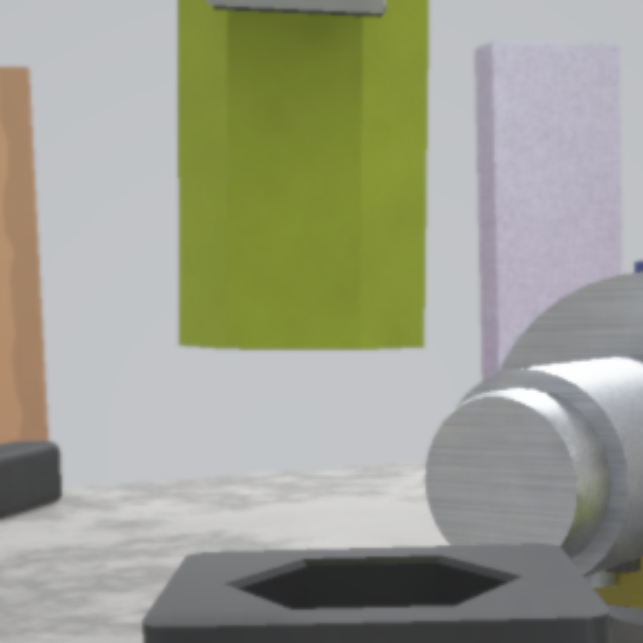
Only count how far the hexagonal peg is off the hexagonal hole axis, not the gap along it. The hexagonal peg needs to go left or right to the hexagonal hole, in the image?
Right
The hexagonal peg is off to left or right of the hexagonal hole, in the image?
Left
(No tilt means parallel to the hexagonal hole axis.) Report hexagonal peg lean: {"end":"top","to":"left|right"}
{"end":"top","to":"right"}
